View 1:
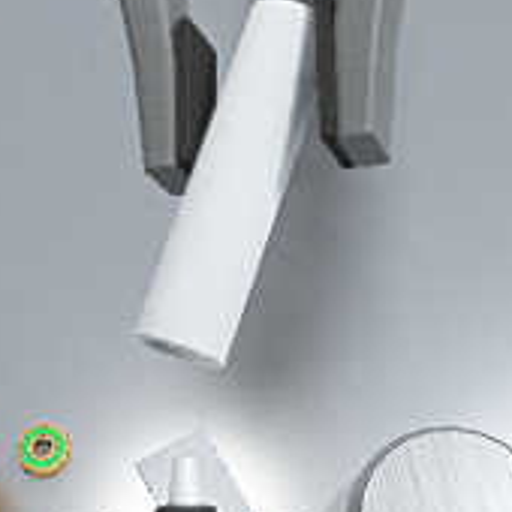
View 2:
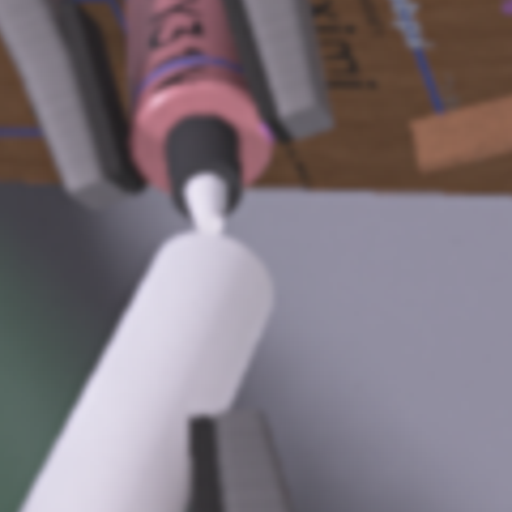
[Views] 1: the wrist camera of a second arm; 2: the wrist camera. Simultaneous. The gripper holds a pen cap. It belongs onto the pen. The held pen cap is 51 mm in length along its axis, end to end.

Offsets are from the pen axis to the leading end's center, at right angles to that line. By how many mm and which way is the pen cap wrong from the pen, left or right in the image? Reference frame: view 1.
0.9 mm left
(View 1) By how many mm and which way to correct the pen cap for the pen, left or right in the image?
0.9 mm right
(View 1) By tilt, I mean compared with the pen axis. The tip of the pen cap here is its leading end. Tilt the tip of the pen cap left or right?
Right
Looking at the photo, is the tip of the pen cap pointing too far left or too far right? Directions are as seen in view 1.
It's pointing too far left.
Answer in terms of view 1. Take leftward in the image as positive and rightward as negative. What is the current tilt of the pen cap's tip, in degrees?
19.4°
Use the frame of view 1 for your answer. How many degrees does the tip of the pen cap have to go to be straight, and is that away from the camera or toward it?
7.1°, toward the camera
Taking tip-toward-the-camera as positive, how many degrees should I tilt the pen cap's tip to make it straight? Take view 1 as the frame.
7.1 degrees
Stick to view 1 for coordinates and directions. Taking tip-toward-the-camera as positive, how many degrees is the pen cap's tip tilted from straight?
-7.1 degrees
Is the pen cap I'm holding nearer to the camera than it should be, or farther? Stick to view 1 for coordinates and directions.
It's nearer than it should be.
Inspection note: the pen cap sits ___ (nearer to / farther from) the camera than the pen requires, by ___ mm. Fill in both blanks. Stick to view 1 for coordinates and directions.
Nearer to, 2.9 mm
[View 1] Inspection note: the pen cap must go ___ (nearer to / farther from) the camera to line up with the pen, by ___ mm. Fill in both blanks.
Farther from, 2.9 mm
